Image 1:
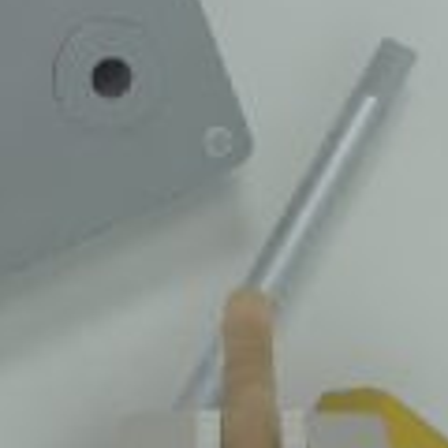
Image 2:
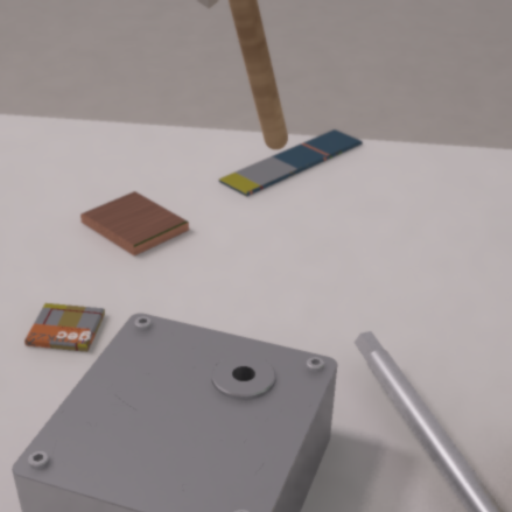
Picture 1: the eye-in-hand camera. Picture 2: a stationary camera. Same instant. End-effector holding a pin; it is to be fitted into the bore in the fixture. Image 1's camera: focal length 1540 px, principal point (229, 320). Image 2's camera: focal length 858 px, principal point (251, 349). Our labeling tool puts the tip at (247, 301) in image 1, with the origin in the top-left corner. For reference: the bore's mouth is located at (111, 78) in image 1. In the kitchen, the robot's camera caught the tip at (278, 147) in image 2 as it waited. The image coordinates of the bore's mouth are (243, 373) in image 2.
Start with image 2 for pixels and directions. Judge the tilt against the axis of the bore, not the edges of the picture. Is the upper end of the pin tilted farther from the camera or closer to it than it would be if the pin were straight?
closer
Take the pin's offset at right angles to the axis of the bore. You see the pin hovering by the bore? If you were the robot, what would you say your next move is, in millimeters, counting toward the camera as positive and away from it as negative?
-7.7 mm
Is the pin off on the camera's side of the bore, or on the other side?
the camera's side
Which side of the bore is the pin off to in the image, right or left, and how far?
Right, 6.8 mm
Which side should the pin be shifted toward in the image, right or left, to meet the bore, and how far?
Left, 6.8 mm
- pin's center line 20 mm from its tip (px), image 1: (248, 367)
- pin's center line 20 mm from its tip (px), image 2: (258, 63)
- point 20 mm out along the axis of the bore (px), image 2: (244, 312)
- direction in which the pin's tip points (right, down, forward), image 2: [0.22, 0.61, 0.76]
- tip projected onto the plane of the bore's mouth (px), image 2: (269, 393)
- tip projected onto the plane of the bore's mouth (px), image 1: (102, 146)
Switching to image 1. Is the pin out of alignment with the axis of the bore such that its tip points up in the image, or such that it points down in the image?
down
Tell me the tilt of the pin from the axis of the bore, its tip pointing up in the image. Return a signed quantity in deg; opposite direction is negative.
-2.1
